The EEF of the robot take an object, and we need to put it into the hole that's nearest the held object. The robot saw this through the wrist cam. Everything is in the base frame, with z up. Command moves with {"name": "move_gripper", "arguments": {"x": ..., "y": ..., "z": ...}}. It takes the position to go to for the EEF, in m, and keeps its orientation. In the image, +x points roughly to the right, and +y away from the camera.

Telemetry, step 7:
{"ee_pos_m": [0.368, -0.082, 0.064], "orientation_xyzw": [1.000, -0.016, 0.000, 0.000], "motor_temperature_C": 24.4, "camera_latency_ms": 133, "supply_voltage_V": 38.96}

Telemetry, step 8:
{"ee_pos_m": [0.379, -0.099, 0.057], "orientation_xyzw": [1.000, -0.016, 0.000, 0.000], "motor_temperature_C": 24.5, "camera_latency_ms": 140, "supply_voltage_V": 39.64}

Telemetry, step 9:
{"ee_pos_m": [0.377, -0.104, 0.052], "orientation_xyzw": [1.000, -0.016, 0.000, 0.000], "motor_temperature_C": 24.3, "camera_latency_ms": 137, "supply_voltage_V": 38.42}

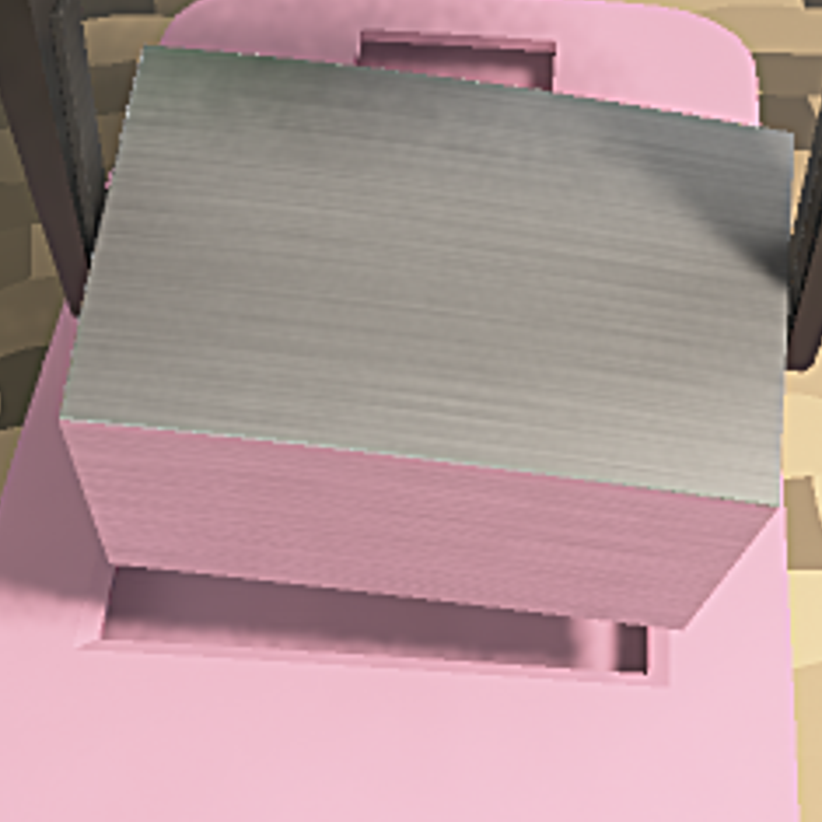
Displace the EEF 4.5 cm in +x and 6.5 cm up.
{"name": "move_gripper", "arguments": {"x": 0.422, "y": -0.104, "z": 0.117}}
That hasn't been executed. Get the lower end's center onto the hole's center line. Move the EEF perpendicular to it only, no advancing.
{"name": "move_gripper", "arguments": {"x": 0.374, "y": -0.100, "z": 0.052}}
